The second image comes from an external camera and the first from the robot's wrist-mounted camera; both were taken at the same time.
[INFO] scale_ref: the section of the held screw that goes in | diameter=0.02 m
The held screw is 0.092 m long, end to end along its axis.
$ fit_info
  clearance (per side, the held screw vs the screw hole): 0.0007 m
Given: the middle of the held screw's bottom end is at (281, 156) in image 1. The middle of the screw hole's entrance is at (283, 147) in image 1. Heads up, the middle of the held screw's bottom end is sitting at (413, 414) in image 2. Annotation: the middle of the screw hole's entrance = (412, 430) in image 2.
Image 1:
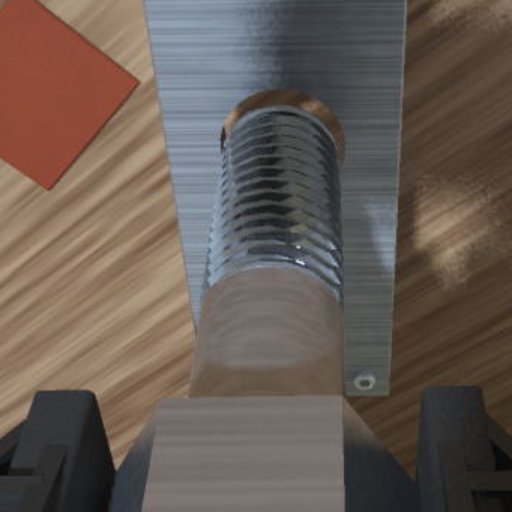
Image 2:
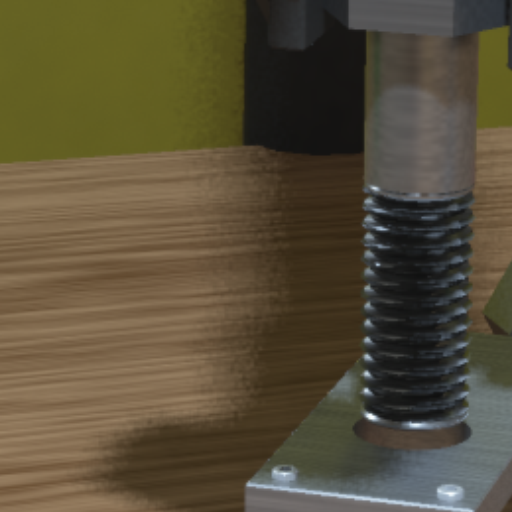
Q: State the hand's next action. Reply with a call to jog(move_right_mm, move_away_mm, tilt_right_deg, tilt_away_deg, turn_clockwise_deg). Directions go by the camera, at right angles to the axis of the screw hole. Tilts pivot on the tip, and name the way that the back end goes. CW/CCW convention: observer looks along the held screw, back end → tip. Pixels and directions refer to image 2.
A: jog(-0.2, 0.2, 1, 0, 0)
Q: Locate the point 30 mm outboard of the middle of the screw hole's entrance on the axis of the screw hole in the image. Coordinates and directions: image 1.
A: (275, 253)
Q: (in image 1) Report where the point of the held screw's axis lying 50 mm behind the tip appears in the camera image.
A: (269, 359)
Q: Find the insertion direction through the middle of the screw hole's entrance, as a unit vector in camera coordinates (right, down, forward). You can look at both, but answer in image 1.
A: [0.00, -0.71, 0.71]
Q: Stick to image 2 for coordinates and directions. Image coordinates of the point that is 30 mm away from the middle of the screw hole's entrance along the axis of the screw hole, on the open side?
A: (417, 268)
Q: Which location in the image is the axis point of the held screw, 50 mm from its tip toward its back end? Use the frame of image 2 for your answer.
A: (420, 141)
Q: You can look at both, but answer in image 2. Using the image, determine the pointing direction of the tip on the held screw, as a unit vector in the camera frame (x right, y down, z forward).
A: [-0.03, 0.93, 0.36]
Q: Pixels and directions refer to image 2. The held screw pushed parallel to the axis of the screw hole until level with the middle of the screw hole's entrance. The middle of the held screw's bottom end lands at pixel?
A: (413, 430)
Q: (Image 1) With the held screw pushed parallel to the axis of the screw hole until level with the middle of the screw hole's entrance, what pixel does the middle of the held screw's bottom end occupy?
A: (281, 147)
